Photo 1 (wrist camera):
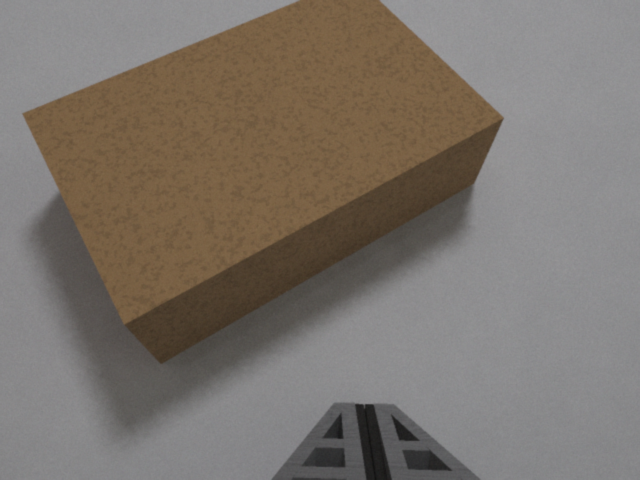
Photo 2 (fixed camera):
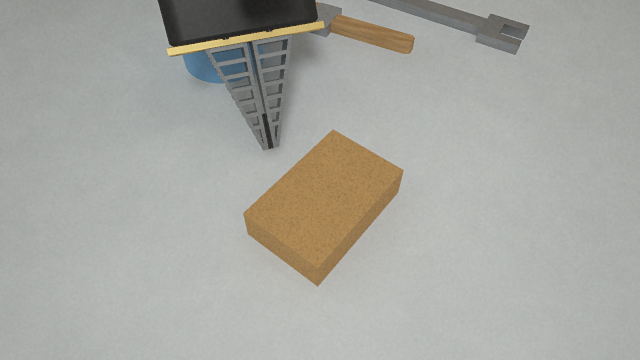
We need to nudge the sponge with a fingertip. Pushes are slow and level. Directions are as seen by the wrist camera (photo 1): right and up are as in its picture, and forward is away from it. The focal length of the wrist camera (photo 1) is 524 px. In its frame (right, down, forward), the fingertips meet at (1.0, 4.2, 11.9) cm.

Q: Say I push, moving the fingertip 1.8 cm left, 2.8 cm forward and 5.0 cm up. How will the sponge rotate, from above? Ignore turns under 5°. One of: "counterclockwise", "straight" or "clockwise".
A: straight
